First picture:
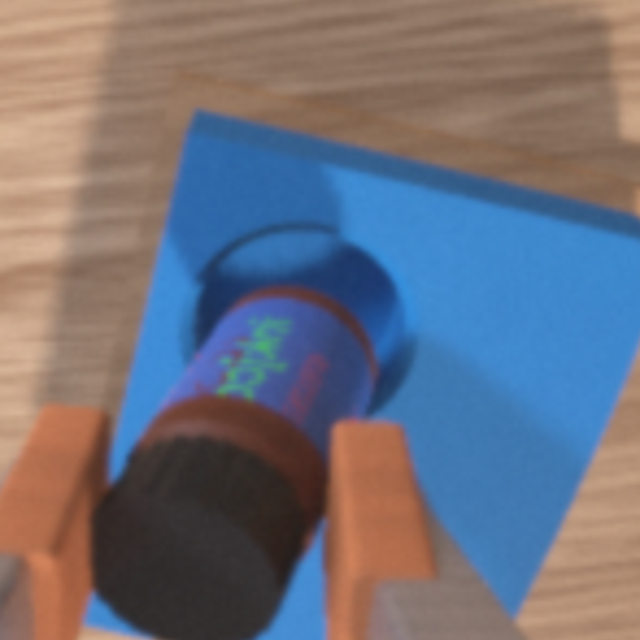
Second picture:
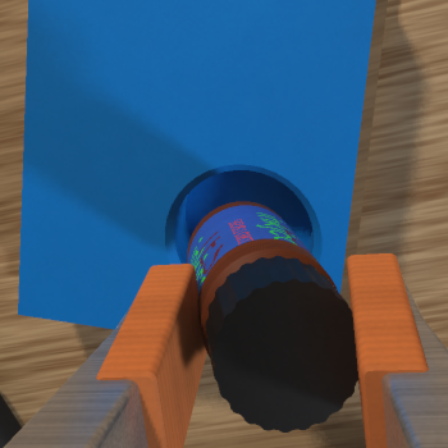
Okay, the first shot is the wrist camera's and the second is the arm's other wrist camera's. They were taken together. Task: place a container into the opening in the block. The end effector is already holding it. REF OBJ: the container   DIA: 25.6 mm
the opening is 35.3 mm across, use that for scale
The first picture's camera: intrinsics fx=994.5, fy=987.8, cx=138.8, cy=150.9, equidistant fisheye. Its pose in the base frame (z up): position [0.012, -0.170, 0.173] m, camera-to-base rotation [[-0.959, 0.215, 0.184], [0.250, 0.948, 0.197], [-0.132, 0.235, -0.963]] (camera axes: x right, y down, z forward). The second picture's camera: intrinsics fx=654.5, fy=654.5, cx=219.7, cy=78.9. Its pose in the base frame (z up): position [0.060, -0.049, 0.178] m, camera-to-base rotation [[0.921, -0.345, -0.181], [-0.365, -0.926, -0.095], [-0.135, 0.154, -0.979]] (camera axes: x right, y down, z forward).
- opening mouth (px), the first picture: [299, 336]
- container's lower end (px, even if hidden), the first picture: [297, 354]
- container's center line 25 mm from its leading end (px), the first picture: [251, 442]
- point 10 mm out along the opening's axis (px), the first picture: [300, 362]
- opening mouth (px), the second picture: [242, 240]
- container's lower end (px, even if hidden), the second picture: [240, 252]
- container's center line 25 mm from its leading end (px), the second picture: [258, 290]
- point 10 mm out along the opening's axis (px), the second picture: [237, 257]
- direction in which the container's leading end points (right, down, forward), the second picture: [-0.11, -0.04, 0.99]
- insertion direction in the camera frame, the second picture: [0.13, -0.15, 0.98]
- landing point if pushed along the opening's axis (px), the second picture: [243, 240]
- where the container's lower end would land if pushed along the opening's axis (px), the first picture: [297, 336]

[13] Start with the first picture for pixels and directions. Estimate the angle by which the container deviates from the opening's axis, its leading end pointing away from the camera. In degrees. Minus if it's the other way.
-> -3.7

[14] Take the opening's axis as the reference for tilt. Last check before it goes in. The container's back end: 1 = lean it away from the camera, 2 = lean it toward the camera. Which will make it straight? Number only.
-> 2

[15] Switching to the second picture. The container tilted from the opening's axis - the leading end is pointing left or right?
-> left

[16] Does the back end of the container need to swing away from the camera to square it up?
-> Yes
